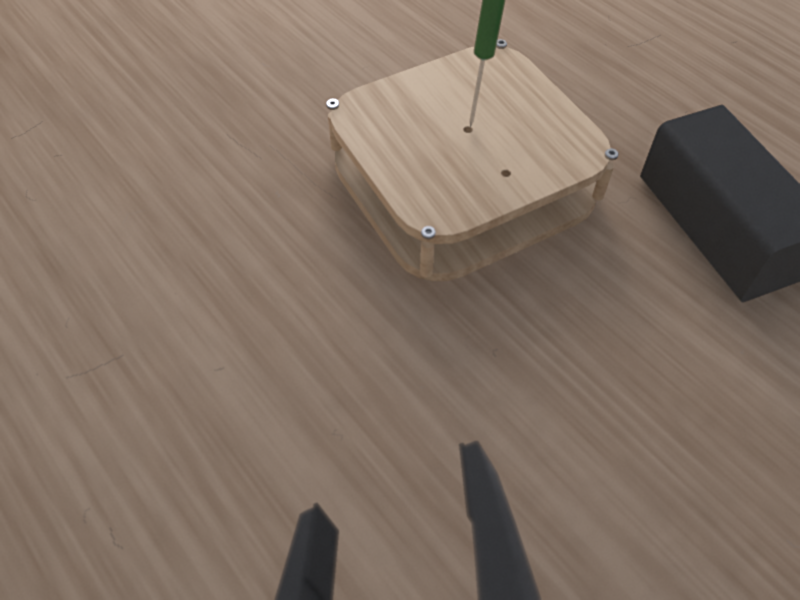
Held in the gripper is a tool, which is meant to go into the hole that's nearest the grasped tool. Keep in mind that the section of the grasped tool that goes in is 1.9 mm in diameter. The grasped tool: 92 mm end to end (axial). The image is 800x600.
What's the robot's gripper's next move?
Tilt the tool's top 3 deg left, pivoting on its lower end. Move the tool 0.9 mm left and 1.7 mm closer to the camera. Then guide it straight in.

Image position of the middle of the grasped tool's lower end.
[470, 126]

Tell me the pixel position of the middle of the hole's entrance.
[467, 129]

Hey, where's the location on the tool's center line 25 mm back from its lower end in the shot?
[479, 76]

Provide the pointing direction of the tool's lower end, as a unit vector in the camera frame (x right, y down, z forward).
[-0.06, 0.58, 0.81]

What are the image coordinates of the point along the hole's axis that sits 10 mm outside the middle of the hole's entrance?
[469, 110]

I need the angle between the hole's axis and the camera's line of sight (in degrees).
48

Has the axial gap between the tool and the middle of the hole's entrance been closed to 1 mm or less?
Yes

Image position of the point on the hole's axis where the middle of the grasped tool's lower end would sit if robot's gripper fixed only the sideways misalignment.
[468, 129]

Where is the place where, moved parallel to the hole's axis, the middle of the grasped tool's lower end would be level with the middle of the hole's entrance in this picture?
[470, 126]

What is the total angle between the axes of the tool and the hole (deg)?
4
